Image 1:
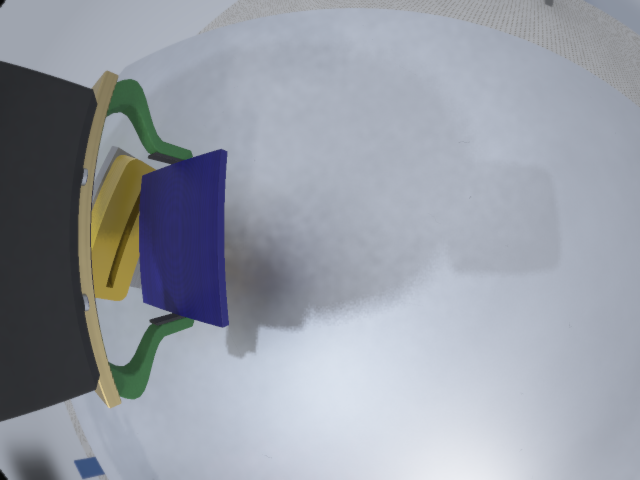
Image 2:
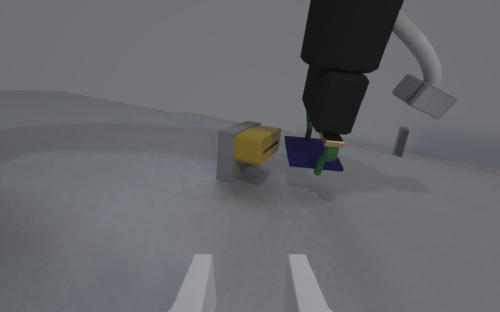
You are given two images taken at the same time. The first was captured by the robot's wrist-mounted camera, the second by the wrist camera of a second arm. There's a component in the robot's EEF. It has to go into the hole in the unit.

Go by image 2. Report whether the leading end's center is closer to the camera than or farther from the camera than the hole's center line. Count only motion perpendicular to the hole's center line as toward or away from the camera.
farther
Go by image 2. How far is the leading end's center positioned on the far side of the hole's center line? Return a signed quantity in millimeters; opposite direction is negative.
5.3
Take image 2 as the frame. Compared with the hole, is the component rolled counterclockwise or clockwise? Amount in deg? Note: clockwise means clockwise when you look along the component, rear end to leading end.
15.9 degrees counterclockwise
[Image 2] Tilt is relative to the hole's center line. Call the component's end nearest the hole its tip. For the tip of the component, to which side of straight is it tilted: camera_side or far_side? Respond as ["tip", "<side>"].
["tip", "camera_side"]
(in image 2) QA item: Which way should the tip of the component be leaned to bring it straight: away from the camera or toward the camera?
The tip should be leaned 19.9° away from the camera.
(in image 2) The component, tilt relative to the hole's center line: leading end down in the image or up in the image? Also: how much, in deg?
5.1 degrees down
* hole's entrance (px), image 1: (125, 235)
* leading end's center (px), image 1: (141, 239)
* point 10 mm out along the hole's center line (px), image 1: (130, 241)
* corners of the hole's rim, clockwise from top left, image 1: (145, 179), (152, 183), (112, 288), (105, 286)
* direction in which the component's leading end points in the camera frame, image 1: [-0.95, 0.01, 0.32]
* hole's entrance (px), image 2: (271, 146)
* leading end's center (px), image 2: (286, 149)
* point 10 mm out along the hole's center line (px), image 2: (279, 148)
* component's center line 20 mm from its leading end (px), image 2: (303, 151)
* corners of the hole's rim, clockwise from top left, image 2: (263, 151), (278, 139), (278, 142), (262, 155)
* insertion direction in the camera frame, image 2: [-0.93, -0.19, 0.33]
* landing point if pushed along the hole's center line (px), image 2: (272, 147)
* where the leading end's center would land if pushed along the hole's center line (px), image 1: (131, 228)
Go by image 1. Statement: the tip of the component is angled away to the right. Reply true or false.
false
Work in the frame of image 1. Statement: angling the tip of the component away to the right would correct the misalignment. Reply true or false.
true
